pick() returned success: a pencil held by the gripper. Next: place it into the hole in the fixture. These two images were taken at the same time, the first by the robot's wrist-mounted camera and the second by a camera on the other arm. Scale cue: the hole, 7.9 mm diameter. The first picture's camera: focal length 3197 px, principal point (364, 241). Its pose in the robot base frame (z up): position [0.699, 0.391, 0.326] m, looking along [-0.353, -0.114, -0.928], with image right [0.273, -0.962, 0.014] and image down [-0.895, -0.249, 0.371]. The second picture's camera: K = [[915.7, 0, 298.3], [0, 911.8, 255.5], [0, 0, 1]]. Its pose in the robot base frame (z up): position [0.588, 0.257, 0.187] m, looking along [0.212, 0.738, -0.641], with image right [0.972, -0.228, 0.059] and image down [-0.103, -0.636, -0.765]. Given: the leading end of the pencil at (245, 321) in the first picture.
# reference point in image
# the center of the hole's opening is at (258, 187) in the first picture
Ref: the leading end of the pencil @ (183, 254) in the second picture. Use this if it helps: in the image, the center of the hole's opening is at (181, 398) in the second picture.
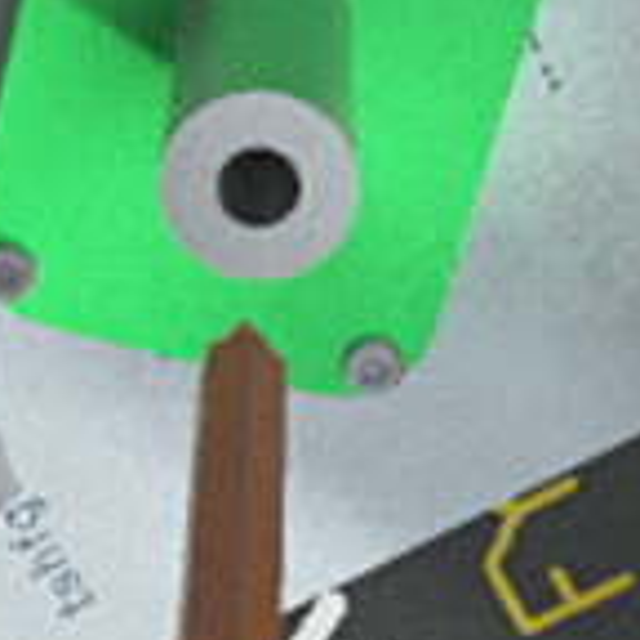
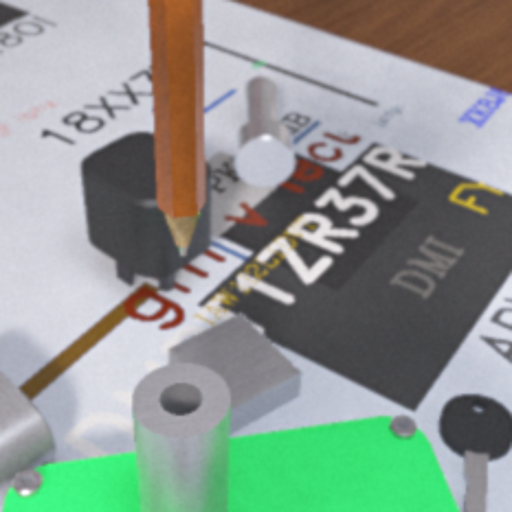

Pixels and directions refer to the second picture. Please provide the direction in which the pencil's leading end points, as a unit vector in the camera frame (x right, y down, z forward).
[-0.06, 0.77, 0.64]
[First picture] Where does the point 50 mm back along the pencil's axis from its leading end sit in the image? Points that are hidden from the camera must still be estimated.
(229, 625)
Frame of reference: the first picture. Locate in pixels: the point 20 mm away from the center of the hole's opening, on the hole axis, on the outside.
(254, 272)
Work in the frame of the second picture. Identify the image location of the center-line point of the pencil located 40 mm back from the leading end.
(176, 23)
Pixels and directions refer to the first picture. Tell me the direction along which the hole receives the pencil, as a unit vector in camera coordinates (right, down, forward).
[-0.01, -0.37, 0.93]
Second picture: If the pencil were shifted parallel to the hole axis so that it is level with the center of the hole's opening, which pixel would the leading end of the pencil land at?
(187, 394)
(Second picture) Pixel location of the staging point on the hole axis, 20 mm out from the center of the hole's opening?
(178, 320)
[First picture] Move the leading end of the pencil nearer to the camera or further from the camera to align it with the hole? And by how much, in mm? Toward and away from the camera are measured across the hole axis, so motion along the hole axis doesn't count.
Further, 1.4 mm
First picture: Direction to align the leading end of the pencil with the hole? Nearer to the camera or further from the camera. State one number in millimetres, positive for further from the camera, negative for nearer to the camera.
1.4
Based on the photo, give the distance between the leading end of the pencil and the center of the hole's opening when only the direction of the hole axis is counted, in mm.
33.6 mm
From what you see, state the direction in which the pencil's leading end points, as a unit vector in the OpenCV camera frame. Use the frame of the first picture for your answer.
[-0.01, -0.37, 0.93]
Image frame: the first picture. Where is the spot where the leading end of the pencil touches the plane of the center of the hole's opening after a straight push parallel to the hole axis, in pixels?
(252, 172)
